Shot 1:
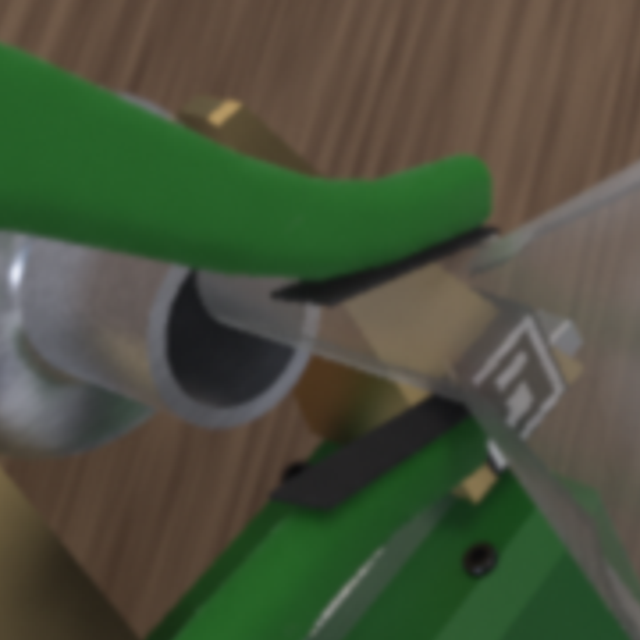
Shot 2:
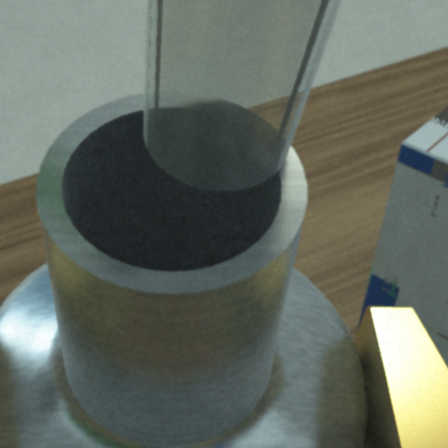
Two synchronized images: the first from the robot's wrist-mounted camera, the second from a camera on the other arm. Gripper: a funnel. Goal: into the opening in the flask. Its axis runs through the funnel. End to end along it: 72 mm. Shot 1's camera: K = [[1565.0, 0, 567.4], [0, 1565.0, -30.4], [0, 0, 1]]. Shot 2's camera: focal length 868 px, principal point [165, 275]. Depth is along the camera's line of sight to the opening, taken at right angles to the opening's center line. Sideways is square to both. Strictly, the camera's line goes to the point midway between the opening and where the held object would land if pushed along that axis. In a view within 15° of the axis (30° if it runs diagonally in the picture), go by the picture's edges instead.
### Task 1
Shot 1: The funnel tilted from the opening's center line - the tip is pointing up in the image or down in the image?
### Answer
Down
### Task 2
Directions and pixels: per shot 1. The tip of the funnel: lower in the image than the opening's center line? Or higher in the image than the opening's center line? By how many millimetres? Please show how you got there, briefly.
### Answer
Tip at [244, 266], opening at [237, 323]
Gap along the axis ≈ 0.6 mm
Pushed straight in, it lands at [240, 265]
Its miss has a component of 56.8 px up in the image
Scale that way ≈ 10.0 px/mm
Offset = 56.8 / 10.0 = 5.7 mm
Final answer: Higher, 5.7 mm
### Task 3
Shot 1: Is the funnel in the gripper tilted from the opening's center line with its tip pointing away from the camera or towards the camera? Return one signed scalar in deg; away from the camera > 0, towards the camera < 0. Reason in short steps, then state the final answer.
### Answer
Tip at [244, 266]
30 mm back along its center line: [459, 314]
If it were straight, that would be at [440, 320]
The difference has a component of 17.0 px away from the camera
At about 7.84 px/mm, that's 17.0 / 7.84 = 2.2 mm
Its back end leans asin(2.2 / 30) = 4° that way, so its tip points towards the camera
Final answer: -4
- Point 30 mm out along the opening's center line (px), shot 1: [432, 386]
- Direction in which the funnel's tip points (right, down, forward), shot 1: [-0.78, -0.03, 0.62]
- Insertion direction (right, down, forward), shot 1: [-0.73, -0.03, 0.68]
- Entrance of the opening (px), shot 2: [171, 183]
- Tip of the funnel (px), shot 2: [216, 134]
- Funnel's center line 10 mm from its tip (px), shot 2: [234, 38]
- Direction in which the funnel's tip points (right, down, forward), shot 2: [-0.08, 0.55, 0.83]
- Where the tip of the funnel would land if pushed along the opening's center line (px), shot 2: [216, 140]
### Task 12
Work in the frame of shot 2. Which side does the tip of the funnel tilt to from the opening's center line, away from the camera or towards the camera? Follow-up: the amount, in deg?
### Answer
Away, 2°
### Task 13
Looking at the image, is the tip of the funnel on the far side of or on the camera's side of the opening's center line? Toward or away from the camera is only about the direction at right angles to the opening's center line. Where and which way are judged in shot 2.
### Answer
Far side
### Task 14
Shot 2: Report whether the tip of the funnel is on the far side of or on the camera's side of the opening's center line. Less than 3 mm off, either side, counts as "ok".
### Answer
Far side
